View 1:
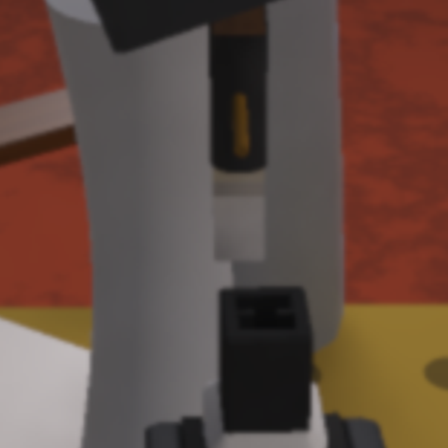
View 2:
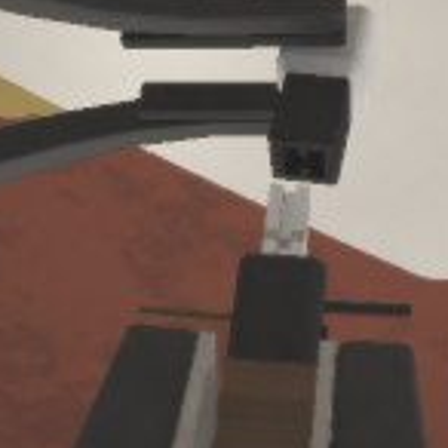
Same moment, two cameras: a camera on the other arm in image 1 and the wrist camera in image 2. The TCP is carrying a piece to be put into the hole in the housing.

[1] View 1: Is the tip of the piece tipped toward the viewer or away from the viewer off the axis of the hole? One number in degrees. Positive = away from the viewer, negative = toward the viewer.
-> -6
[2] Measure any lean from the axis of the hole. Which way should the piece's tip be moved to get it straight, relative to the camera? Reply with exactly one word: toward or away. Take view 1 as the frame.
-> away
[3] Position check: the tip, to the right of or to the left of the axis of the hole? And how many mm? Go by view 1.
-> left, 2.5 mm
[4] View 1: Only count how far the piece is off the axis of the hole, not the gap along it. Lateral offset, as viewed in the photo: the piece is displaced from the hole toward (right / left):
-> Left
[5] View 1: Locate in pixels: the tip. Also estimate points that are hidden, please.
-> (238, 249)
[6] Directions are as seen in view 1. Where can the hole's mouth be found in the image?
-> (264, 311)
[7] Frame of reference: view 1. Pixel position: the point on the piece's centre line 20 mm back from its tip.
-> (237, 42)
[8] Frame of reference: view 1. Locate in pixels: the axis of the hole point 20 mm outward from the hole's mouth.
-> (268, 123)
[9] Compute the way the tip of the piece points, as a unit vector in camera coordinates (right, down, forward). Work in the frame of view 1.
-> [0.03, 0.94, 0.34]
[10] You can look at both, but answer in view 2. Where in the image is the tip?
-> (290, 195)
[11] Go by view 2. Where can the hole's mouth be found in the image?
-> (302, 163)
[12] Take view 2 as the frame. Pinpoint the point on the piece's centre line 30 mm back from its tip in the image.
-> (265, 435)
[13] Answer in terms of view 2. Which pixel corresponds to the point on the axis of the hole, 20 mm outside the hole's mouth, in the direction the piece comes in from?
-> (267, 303)
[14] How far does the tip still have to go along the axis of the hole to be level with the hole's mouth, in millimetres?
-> 6.9 mm
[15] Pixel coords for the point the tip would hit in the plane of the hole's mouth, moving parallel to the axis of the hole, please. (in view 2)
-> (301, 149)
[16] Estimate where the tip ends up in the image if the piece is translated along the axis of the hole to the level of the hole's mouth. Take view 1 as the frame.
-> (237, 311)
